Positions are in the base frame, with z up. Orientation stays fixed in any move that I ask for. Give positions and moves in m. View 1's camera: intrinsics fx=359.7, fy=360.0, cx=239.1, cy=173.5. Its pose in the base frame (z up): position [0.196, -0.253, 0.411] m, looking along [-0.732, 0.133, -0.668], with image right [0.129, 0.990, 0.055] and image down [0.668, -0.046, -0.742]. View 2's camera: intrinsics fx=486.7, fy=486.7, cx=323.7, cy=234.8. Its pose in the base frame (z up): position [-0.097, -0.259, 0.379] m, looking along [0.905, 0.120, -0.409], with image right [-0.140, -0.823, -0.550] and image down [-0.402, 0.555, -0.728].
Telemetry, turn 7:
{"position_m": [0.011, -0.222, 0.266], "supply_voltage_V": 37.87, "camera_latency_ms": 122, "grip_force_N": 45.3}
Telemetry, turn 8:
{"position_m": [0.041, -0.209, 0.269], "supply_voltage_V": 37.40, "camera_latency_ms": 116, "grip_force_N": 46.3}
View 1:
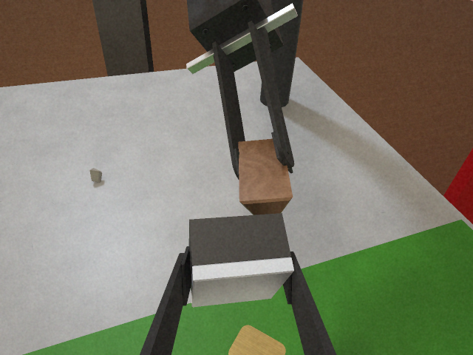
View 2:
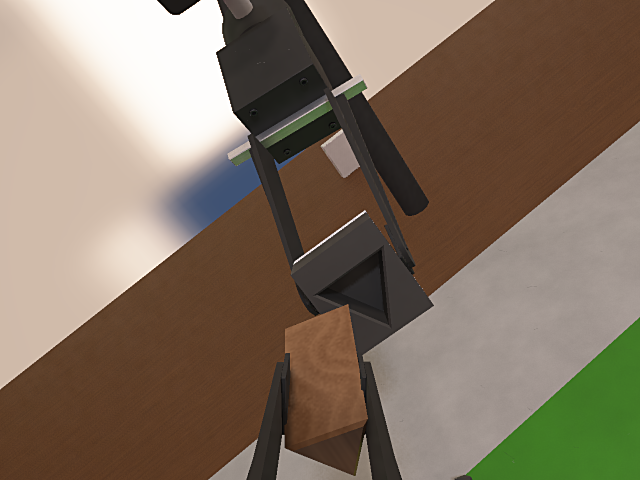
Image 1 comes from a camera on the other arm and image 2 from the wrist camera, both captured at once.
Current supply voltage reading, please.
37.40 V
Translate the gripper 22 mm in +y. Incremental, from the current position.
[0.000, 0.022, 0.000]
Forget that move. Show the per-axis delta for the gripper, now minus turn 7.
[0.030, 0.013, 0.003]
